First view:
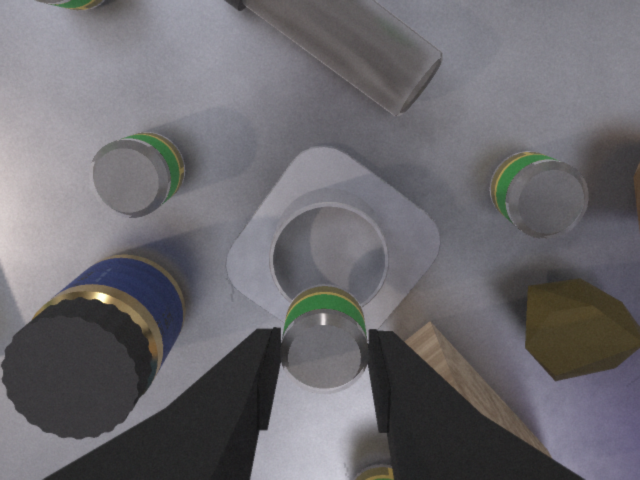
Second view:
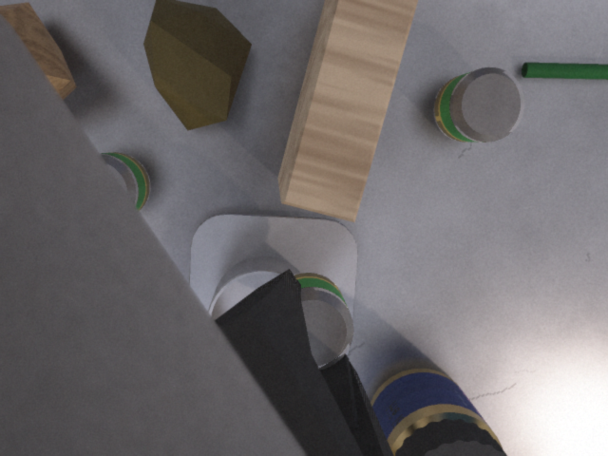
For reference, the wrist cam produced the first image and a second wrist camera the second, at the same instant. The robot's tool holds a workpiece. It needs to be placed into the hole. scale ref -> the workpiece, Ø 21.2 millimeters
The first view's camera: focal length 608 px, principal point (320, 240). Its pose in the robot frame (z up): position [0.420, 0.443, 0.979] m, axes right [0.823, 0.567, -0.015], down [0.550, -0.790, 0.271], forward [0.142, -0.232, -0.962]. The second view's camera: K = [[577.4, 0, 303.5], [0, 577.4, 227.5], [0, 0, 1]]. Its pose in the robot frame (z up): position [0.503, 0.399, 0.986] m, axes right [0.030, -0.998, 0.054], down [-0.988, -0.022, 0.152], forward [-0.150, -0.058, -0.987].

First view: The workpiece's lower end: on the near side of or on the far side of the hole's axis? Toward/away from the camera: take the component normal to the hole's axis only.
Far side
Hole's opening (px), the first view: (329, 261)
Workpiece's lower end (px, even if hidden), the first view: (325, 318)
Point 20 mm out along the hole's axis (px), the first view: (328, 286)
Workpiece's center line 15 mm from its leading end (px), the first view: (324, 341)
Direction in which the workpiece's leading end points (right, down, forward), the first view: [0.01, -0.27, 0.96]
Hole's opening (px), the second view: (262, 324)
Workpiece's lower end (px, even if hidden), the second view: (306, 305)
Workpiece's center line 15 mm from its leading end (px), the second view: (309, 322)
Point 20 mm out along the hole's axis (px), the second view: (261, 348)
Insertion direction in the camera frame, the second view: [-0.05, -0.15, 0.99]
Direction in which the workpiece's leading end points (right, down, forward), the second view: [-0.05, -0.15, 0.99]
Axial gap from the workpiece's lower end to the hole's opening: 5.3 mm
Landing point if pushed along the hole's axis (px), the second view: (305, 300)
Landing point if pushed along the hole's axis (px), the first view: (325, 310)
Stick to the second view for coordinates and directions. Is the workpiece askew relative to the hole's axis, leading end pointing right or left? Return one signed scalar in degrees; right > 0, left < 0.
0
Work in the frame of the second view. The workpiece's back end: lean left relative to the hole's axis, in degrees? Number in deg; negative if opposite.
0
